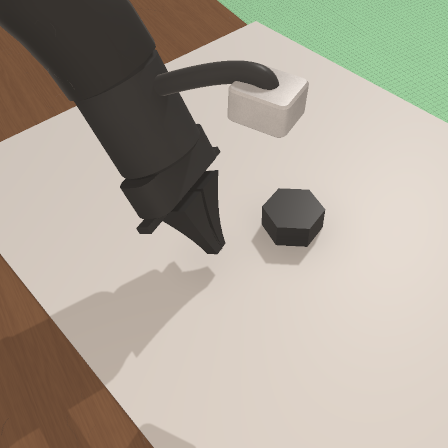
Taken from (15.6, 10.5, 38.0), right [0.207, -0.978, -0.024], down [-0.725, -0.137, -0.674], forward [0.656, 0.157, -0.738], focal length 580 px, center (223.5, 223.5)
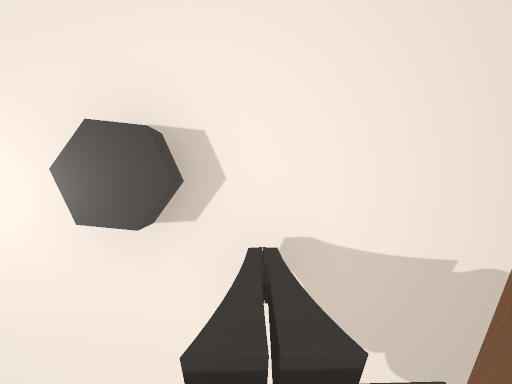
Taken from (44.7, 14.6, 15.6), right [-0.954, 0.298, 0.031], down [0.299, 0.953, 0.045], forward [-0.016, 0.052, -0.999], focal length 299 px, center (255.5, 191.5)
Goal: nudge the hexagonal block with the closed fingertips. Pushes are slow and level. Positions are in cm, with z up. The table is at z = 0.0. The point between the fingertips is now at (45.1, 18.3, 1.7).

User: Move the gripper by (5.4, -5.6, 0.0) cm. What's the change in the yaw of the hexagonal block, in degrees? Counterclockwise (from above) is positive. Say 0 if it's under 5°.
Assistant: 0

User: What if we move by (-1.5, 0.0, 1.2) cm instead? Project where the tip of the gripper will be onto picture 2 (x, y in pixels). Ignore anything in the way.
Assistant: (297, 252)

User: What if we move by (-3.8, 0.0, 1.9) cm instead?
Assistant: (352, 238)

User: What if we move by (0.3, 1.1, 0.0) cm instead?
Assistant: (263, 278)

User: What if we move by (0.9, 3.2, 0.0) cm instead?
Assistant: (265, 324)
